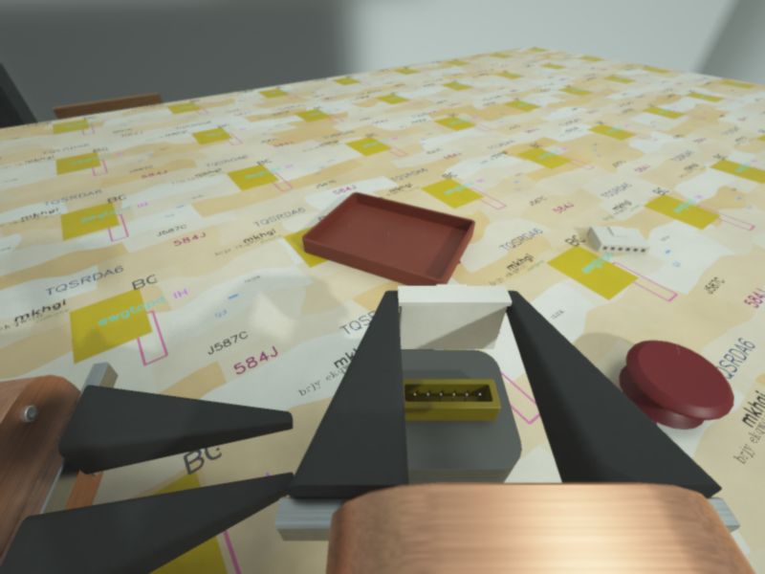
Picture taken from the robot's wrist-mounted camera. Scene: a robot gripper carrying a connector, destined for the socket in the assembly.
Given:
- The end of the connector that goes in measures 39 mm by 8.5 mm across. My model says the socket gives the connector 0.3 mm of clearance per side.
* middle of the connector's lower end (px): (445, 341)
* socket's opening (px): (447, 392)
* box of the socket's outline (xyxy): [404, 383, 493, 401]
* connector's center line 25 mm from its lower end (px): (452, 296)
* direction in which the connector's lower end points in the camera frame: [0.00, 0.77, 0.64]
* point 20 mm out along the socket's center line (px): (453, 366)
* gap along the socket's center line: 29.2 mm
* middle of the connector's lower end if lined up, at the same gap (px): (457, 353)
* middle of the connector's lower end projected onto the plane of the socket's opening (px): (437, 381)
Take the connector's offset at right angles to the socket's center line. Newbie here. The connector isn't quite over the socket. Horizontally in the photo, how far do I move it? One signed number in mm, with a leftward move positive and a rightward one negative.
-5.6 mm
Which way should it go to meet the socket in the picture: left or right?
Right
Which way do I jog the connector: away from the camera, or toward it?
toward
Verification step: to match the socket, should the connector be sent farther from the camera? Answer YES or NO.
NO
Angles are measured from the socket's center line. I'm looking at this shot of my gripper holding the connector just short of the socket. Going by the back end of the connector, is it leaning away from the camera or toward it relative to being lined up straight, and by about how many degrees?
Away from the camera, 2.1°
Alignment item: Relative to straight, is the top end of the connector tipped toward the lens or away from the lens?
The top end is tipped 2.1° away from the lens.
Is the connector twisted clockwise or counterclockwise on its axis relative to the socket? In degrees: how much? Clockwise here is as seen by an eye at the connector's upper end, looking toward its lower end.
0.0°
